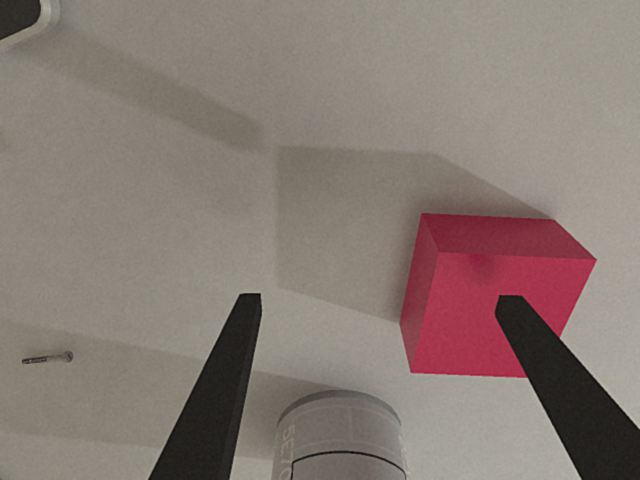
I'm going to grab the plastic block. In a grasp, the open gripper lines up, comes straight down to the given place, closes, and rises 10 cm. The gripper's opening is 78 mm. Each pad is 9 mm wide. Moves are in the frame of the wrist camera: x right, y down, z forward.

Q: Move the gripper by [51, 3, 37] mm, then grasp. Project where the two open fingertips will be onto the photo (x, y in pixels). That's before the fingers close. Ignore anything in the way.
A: [393, 294] and [577, 295]

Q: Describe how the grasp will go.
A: It's held firmly, and lifts cleanly.

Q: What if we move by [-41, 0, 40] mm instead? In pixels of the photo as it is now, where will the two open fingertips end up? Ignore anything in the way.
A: [181, 287] and [361, 288]
